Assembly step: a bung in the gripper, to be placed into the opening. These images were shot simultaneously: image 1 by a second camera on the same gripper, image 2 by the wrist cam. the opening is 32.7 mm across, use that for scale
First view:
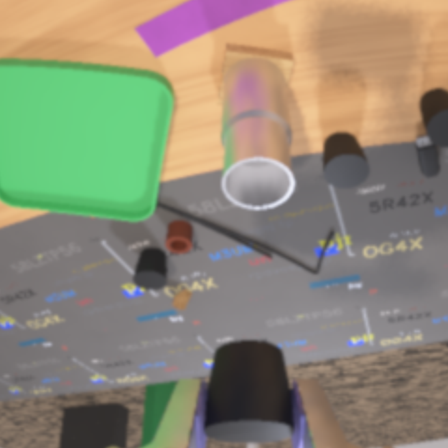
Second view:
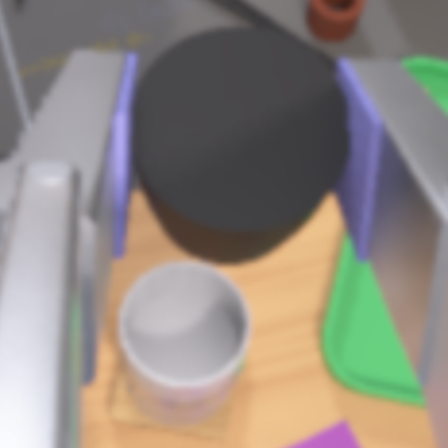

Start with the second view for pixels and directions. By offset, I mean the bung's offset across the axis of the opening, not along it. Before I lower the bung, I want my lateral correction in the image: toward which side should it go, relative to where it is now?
The left.

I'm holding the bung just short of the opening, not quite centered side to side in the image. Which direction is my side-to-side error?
Rightward.

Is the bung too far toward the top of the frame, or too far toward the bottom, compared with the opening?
Too far toward the top

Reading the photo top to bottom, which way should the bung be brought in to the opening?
Toward the bottom

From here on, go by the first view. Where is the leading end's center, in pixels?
(248, 355)

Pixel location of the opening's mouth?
(257, 184)

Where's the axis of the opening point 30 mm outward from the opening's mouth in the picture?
(259, 230)

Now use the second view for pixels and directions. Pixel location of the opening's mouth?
(185, 323)

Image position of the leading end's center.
(227, 194)

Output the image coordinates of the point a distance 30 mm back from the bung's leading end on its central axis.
(240, 128)

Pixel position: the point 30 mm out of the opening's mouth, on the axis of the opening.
(188, 298)

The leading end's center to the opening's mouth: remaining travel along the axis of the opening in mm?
88.4 mm

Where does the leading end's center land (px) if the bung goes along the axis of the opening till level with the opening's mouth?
(205, 301)

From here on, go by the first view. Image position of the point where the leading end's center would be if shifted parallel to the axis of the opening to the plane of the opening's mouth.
(247, 193)
